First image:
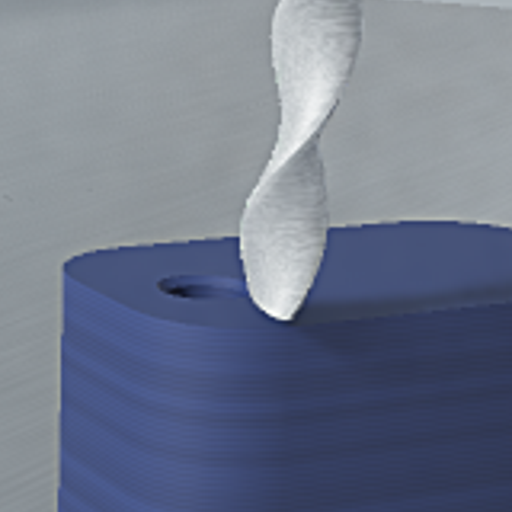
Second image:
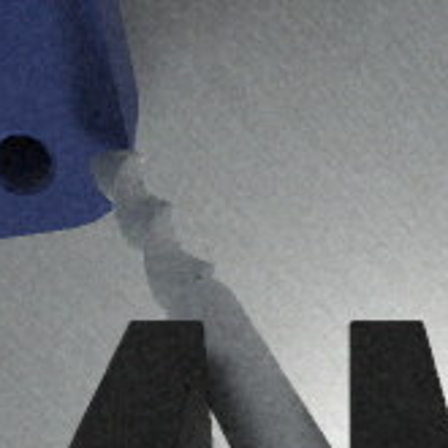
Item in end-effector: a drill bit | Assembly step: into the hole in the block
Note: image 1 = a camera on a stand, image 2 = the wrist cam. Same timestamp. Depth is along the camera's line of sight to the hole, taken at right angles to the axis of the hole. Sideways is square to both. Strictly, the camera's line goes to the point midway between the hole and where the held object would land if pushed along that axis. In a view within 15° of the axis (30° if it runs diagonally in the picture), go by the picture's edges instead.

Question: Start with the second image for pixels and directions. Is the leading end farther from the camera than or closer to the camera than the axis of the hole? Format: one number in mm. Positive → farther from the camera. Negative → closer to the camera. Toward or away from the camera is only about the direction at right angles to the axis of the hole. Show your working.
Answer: The second image: leading end at (116, 162), hole at (21, 163)
The first image: leading end at (271, 299), hole at (206, 287)
Let g be the gap along the axis, d the offset away from the second image's camera, and s the offset to the right in the second image
s ≈ 13.4 mm
In the second image it looks -5.5 mm out along the axis: 0.37 g + 0.92 d - 0.09 s = -5.5
In the first image it looks -1.0 mm out along the axis: 0.97 g - 0.01 d - 0.25 s = -1.0
Solving: g = 2.4 mm, d = -5.6 mm
Final answer: -5.6
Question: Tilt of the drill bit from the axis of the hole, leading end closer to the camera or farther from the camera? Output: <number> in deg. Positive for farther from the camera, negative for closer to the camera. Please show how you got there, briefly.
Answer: Leading end at (116, 162)
50 mm back along its center line: (195, 299)
If it were straight, that would be at (91, 313)
The difference has a component of 35.5 px closer to the camera
At about 7.64 px/mm, that's 35.5 / 7.64 = 4.6 mm
Its rear end leans asin(4.6 / 50) = 5° that way, so its leading end points farther from the camera
Final answer: 5
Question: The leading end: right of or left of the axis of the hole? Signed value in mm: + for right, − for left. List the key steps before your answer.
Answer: Leading end at (116, 162), hole at (21, 163)
Gap along the axis ≈ 2.3 mm
Pushed straight in, it lands at (117, 157)
Its miss has a component of 90.8 px right
Scale that way ≈ 6.77 px/mm
Offset = 90.8 / 6.77 = 13.4 mm
Final answer: 13.4
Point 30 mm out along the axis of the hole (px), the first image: (215, 4)
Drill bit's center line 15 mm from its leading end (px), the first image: (294, 162)
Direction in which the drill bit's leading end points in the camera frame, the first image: [-0.08, 0.91, 0.40]
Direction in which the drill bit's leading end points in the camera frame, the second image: [-0.34, -0.50, 0.80]
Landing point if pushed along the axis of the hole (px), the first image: (270, 322)
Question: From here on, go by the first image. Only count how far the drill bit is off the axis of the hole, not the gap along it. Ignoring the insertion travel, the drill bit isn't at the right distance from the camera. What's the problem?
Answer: It's too close to the camera.
